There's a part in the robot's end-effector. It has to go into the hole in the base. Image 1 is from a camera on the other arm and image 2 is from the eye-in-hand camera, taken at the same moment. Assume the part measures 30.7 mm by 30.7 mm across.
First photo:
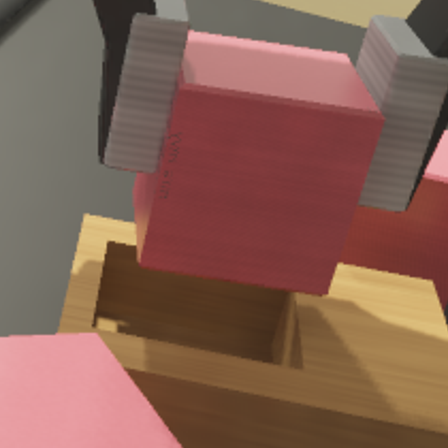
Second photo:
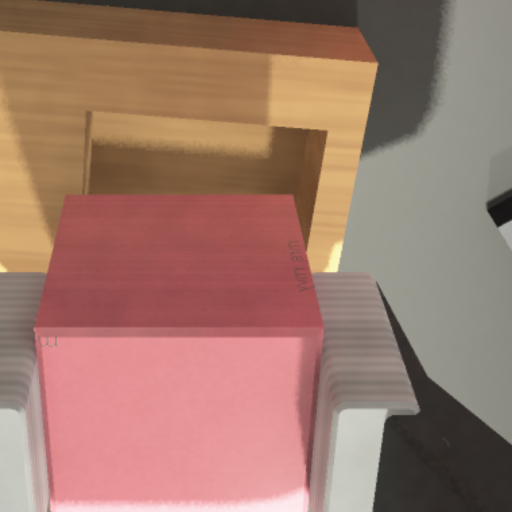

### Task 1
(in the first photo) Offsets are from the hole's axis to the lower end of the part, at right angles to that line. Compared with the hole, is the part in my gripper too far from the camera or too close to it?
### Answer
It's too far from the camera.
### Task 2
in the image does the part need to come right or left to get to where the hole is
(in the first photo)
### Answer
left
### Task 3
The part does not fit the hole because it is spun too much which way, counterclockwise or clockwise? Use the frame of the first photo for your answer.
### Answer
counterclockwise
